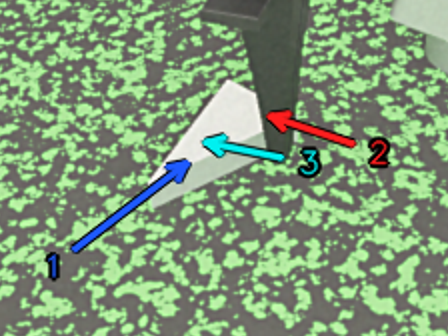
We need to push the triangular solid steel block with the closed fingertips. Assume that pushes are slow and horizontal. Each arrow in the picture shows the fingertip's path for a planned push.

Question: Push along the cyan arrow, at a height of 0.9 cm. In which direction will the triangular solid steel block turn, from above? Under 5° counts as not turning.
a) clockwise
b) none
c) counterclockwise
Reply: a
